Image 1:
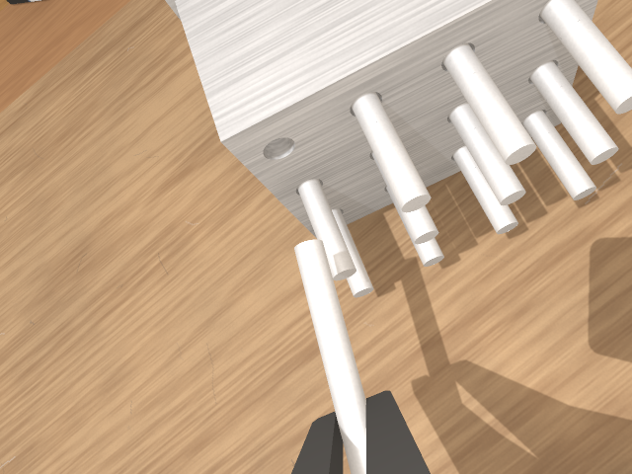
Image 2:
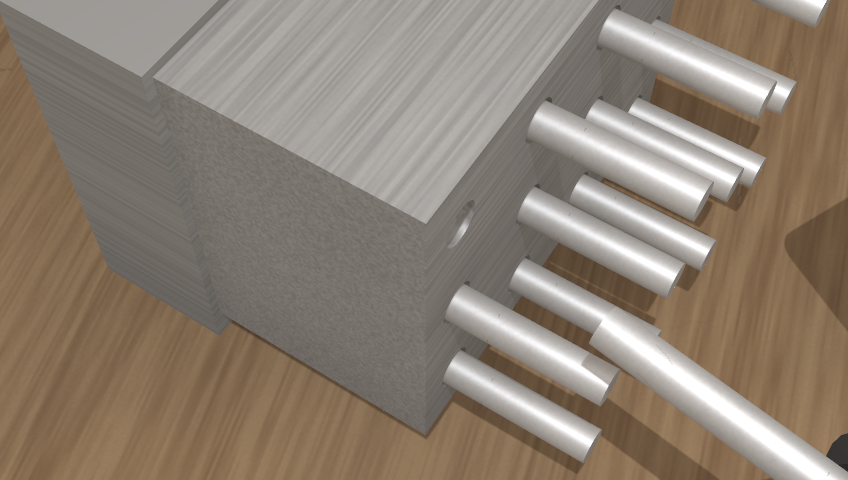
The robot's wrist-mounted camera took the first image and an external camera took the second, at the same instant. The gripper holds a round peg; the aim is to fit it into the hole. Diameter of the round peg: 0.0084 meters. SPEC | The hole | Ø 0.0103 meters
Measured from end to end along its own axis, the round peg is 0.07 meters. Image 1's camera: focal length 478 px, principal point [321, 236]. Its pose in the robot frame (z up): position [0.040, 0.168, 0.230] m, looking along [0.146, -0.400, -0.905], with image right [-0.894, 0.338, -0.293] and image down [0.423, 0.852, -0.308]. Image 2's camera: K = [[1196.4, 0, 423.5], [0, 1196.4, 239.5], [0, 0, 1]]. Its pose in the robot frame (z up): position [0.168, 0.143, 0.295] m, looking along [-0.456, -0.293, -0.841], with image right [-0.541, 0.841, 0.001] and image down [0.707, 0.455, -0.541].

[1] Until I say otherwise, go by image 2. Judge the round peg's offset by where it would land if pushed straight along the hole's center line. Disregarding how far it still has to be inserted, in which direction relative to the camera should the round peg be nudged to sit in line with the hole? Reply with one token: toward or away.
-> toward

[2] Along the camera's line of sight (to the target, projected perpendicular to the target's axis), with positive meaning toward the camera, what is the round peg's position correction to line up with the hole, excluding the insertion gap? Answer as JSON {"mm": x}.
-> {"mm": 1}

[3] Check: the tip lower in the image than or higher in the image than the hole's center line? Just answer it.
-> Lower

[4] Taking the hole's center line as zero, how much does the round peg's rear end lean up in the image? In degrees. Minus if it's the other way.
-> -7.7

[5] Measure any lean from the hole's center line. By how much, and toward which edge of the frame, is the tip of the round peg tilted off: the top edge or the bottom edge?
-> 7.7° toward the top edge

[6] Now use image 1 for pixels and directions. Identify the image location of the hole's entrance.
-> [279, 148]

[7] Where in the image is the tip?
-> [308, 245]

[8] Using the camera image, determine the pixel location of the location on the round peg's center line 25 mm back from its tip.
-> [331, 331]

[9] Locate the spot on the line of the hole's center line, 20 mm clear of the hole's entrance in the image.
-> [300, 203]

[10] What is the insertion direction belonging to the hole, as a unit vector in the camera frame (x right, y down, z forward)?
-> [-0.34, -0.85, 0.40]

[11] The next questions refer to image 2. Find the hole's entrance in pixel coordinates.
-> [460, 224]

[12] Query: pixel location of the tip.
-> [603, 325]

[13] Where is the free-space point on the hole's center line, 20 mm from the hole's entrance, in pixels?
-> [554, 274]

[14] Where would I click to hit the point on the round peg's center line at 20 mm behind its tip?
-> [696, 393]

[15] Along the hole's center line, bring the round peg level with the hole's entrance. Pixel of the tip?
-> [452, 244]

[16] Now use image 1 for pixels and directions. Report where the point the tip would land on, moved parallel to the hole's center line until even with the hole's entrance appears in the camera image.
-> [275, 157]

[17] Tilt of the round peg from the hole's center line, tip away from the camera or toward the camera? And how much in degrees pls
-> Toward, 5.1°

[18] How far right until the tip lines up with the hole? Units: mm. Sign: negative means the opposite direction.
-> 2

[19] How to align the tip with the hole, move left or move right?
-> Right
